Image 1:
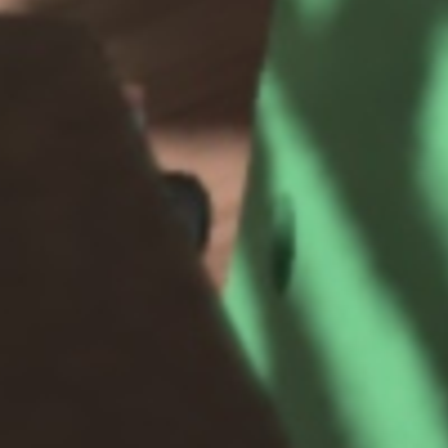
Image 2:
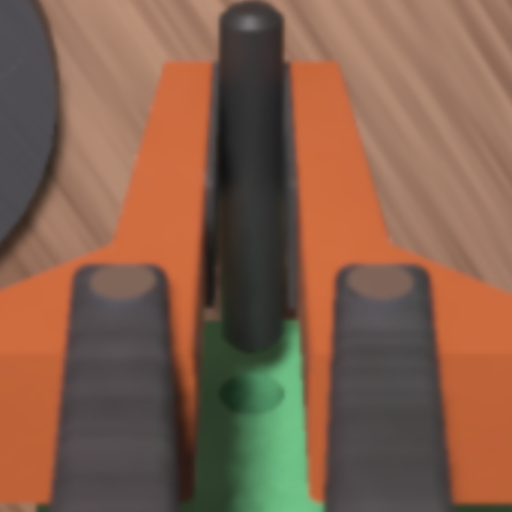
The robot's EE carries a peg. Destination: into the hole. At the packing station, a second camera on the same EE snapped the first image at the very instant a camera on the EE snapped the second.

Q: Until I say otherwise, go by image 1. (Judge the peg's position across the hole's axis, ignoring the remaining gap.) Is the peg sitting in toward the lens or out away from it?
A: out
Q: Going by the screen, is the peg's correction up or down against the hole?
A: The correction is down on the screen.
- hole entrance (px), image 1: (283, 243)
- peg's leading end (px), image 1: (205, 223)
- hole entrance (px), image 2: (251, 393)
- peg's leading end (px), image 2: (251, 340)
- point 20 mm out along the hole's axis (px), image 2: (251, 212)
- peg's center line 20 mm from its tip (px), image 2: (251, 158)
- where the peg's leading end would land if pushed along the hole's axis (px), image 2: (251, 383)
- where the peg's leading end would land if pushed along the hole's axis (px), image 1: (278, 232)
